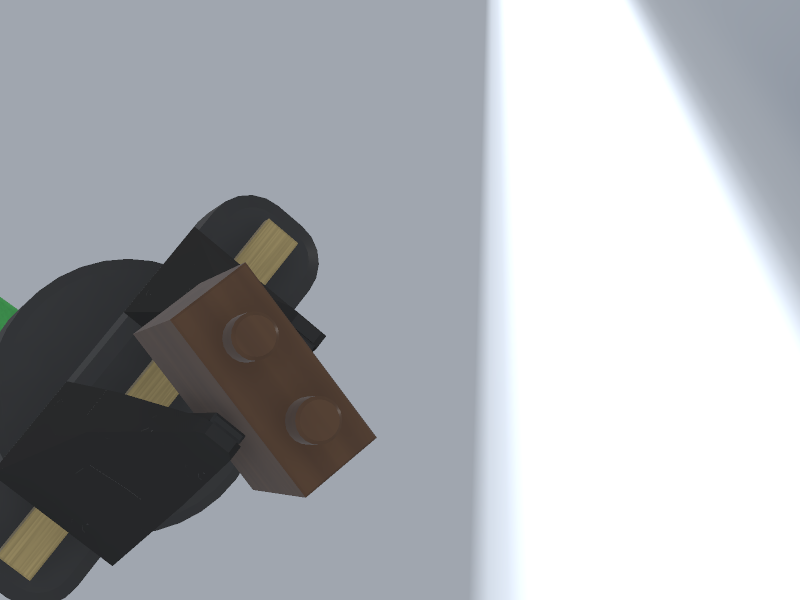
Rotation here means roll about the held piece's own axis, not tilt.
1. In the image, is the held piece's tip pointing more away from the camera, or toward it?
Toward
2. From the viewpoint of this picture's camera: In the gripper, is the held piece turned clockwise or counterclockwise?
Clockwise
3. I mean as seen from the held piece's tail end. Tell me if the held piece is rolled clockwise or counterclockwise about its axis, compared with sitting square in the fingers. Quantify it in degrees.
14 degrees counterclockwise
